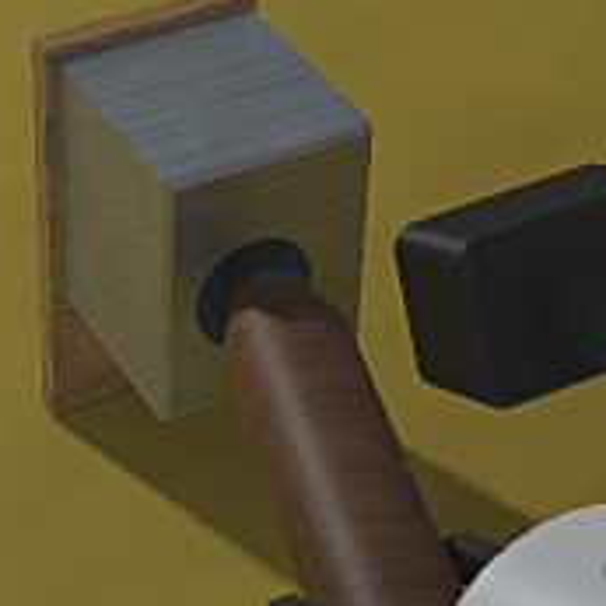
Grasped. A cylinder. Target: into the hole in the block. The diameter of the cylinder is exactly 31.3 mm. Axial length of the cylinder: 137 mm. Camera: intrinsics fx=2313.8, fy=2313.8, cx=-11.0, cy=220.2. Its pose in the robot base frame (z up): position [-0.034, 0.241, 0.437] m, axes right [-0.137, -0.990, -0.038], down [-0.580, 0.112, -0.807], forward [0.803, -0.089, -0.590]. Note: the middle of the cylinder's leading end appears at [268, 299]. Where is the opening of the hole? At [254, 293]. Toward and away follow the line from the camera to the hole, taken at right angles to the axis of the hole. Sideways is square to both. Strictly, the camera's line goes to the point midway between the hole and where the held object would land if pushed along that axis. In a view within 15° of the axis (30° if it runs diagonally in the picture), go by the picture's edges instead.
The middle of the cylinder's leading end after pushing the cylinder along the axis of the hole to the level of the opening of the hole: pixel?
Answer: [247, 275]
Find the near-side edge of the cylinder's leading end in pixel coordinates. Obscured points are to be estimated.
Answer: [249, 276]
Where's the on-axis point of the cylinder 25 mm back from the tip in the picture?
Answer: [293, 364]
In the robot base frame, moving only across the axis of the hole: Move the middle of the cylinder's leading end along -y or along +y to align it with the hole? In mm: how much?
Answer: 2.1 mm -y
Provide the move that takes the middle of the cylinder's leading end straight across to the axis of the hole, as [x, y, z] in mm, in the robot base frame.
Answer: [0.6, -2.1, -6.1]
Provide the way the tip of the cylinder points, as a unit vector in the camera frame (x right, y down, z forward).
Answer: [-0.14, -0.58, 0.80]
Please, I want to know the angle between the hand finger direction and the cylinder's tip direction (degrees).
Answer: 30
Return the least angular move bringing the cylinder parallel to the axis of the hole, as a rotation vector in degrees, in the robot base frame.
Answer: [0, 0, 15]
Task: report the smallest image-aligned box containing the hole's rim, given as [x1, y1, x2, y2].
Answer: [196, 238, 311, 346]
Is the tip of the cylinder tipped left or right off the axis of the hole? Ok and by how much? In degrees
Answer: 13° right
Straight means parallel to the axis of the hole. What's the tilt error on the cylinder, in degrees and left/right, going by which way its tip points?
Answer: 13° right
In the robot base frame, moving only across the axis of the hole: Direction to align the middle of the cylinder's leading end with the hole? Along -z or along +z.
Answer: -z
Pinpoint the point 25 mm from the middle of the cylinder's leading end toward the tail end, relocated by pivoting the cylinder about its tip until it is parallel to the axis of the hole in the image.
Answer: [320, 359]
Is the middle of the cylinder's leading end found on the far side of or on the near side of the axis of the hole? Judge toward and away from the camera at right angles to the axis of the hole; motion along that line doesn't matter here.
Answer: Near side
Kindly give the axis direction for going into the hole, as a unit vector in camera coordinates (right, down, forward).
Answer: [-0.40, -0.53, 0.75]
